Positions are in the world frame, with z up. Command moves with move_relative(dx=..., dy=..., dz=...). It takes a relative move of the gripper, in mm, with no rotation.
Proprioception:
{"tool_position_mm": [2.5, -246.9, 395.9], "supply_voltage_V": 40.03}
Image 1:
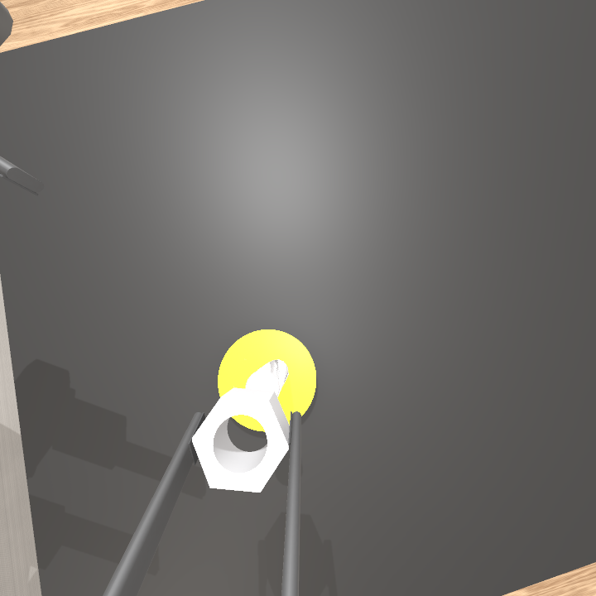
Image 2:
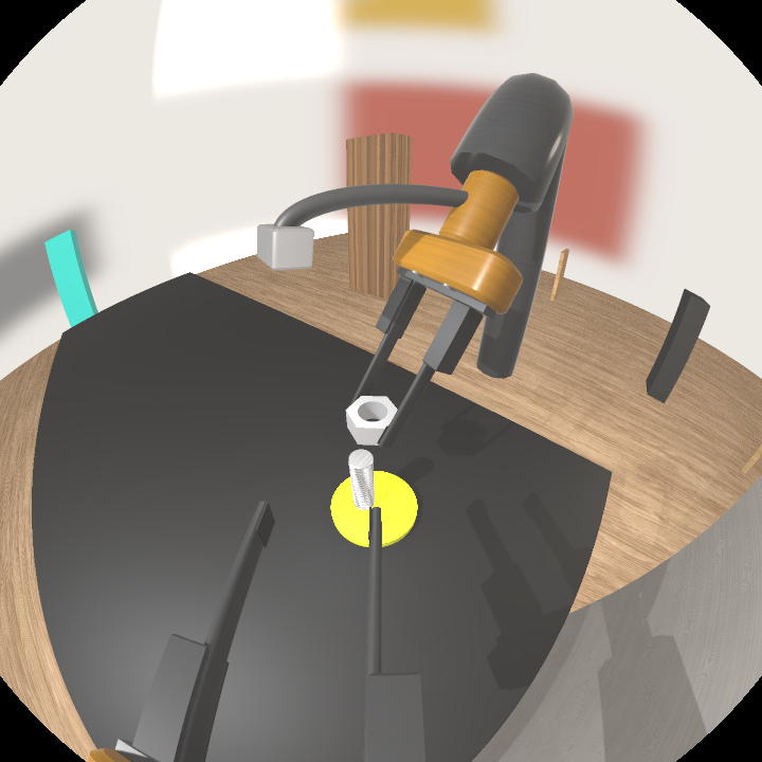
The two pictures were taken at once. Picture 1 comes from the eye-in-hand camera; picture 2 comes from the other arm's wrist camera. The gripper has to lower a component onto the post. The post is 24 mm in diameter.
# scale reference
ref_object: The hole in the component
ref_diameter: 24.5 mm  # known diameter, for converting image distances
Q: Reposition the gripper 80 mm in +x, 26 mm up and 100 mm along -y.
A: move_relative(dx=80.0, dy=-100.0, dz=26.0)
